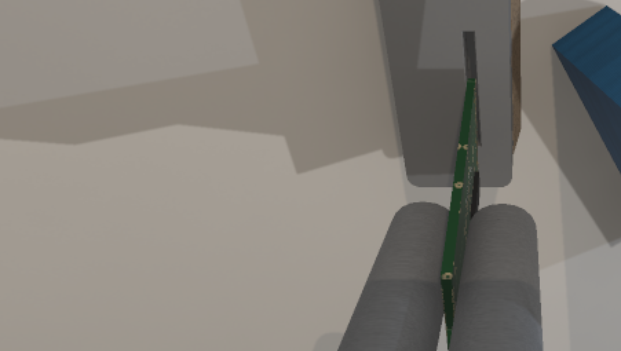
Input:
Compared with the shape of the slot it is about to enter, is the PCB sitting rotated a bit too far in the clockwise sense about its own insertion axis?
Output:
Yes

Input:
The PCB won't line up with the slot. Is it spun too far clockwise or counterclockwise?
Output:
It's spun 1.9° too far clockwise.

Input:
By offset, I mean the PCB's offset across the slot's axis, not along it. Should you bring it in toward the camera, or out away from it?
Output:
In toward the camera

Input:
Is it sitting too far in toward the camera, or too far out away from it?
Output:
Too far out away from it

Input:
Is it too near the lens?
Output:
No

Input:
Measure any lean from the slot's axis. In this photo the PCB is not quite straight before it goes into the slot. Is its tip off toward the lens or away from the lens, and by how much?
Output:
Toward the lens, 4.1°

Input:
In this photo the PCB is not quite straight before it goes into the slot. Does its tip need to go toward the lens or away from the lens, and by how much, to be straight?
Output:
Away from the lens, 4.1°

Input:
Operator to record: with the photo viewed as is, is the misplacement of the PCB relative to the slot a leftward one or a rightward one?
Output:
Rightward
